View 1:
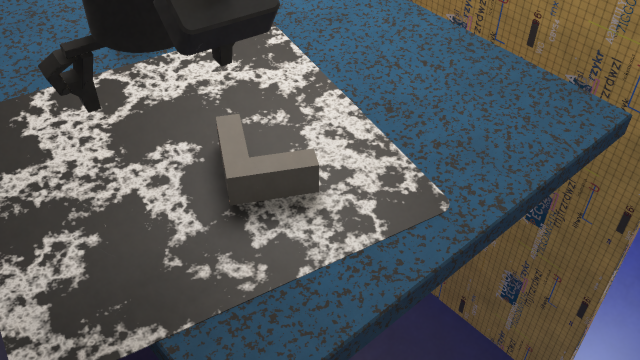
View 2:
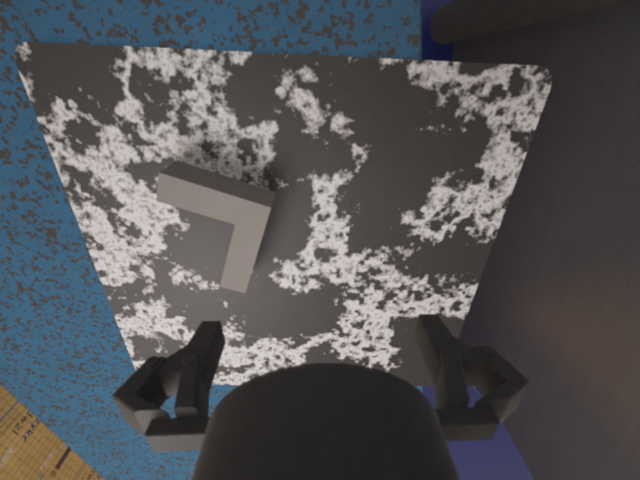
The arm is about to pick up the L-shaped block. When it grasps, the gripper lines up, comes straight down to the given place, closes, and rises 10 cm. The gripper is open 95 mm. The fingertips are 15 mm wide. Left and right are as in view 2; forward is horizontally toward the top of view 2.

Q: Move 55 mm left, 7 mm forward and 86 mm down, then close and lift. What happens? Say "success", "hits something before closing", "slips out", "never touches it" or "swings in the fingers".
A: never touches it
